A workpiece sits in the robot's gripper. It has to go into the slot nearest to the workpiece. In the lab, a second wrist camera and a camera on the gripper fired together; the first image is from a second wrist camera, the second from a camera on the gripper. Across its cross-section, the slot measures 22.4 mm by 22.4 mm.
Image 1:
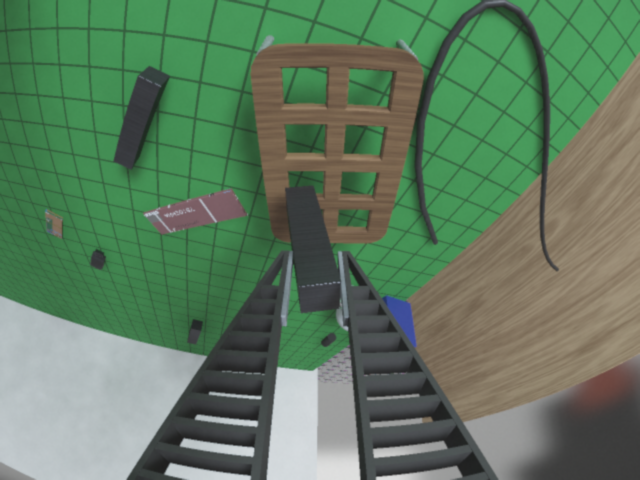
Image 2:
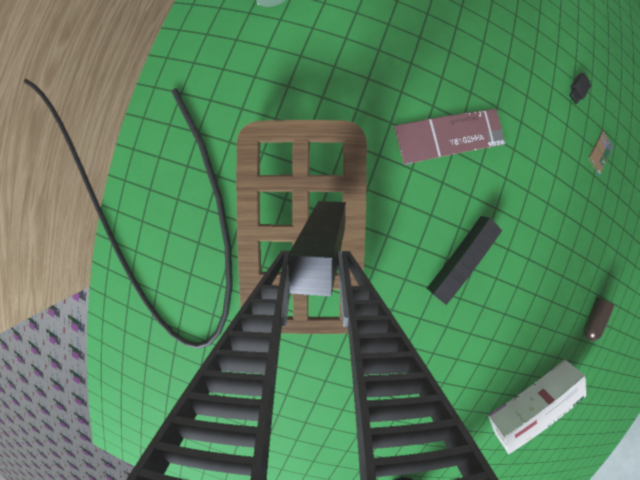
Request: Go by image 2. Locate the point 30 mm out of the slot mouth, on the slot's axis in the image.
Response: (327, 212)
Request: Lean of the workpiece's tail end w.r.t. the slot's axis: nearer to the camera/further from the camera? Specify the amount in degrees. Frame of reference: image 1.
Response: 13° nearer
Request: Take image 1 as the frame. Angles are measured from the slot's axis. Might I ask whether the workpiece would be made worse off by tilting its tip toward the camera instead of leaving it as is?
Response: No
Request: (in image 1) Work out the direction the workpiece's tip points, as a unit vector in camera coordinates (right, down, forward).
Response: [-0.15, -0.63, 0.76]
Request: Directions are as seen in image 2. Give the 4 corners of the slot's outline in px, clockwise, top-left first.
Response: (309, 191), (343, 192), (342, 225), (308, 225)
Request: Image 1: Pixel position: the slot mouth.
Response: (305, 185)
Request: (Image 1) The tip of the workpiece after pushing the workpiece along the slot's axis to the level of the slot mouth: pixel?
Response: (300, 182)
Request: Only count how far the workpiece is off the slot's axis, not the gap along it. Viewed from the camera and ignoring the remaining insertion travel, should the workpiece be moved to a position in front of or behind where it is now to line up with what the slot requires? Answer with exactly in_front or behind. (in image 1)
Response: behind
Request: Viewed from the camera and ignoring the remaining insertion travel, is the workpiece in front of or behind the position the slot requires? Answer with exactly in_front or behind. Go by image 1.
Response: in_front
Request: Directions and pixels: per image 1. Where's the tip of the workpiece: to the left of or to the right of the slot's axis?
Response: left
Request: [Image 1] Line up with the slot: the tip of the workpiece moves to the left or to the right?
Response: right
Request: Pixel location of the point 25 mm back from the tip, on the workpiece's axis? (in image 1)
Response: (304, 222)
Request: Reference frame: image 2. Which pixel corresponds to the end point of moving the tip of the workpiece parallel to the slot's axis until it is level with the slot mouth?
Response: (330, 212)
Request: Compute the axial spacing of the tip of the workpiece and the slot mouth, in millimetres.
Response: 15
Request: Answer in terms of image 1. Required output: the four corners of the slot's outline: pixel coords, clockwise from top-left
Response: (287, 172), (323, 172), (323, 198), (289, 198)
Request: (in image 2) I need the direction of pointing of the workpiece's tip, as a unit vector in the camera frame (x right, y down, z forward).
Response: [0.15, -0.39, 0.91]
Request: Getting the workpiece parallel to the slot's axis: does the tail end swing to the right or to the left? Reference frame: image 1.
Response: left
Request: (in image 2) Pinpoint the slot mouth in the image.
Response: (326, 208)
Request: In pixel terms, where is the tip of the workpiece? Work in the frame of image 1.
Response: (299, 198)
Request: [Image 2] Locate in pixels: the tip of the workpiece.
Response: (331, 214)
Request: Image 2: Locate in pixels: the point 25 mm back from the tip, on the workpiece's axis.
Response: (326, 228)
